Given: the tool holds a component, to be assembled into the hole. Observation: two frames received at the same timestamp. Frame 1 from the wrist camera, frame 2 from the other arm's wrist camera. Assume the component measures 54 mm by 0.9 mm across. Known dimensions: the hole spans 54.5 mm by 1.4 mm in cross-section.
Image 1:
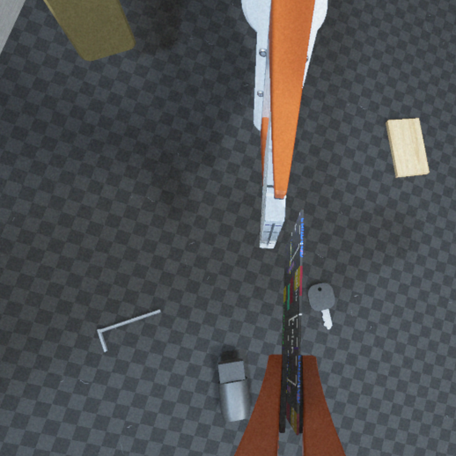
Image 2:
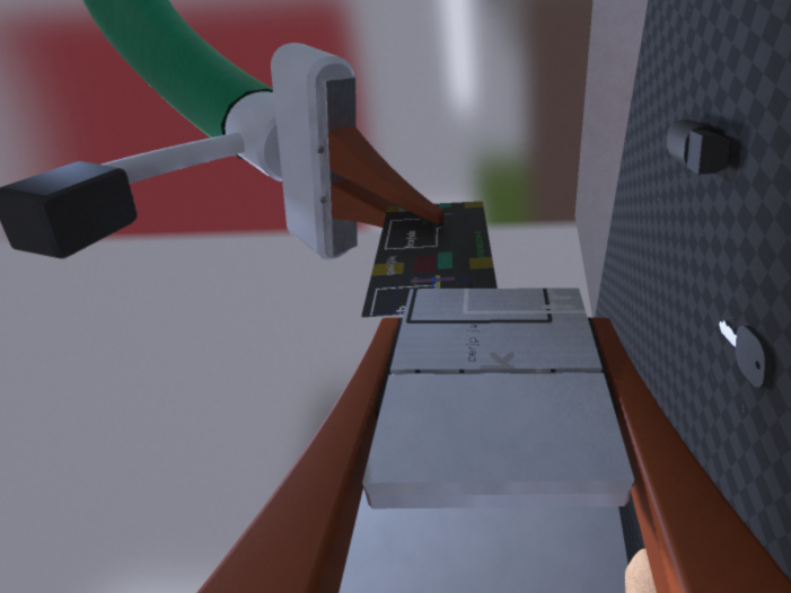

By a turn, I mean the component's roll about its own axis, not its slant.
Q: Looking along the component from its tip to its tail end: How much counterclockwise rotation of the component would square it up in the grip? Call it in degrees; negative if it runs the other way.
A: -8
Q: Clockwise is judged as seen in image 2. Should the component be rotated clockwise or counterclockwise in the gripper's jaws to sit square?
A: clockwise
